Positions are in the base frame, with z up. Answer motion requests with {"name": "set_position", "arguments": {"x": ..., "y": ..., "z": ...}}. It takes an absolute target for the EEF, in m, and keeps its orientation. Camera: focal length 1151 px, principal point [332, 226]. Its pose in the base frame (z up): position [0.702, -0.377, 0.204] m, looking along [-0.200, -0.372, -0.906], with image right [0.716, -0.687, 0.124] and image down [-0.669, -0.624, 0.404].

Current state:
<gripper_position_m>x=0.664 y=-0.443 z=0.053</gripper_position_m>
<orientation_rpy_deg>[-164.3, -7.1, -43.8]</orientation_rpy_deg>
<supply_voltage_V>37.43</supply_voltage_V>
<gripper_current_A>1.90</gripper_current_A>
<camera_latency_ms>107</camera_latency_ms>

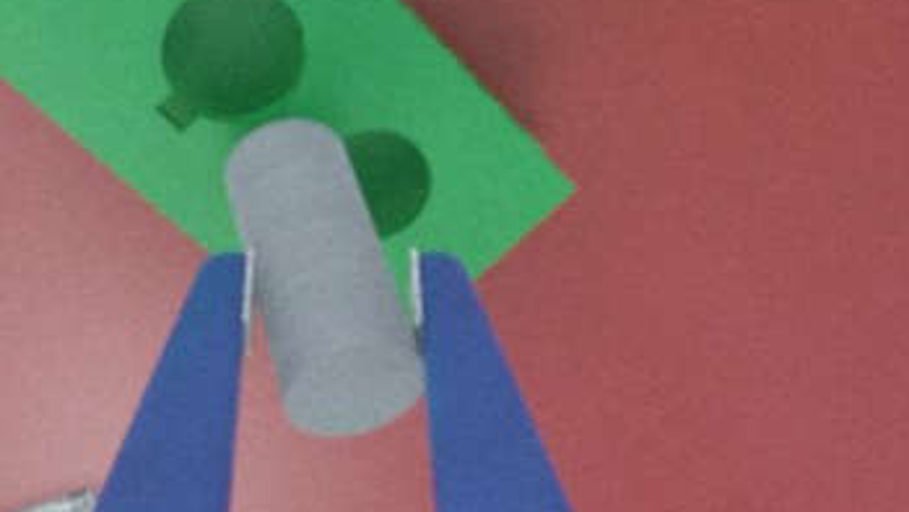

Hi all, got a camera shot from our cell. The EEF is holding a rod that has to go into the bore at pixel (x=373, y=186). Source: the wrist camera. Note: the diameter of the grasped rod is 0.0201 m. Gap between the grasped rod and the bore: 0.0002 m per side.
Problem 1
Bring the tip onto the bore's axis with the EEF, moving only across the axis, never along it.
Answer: {"name": "set_position", "arguments": {"x": 0.671, "y": -0.458, "z": 0.053}}
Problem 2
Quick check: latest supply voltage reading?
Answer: 37.43 V
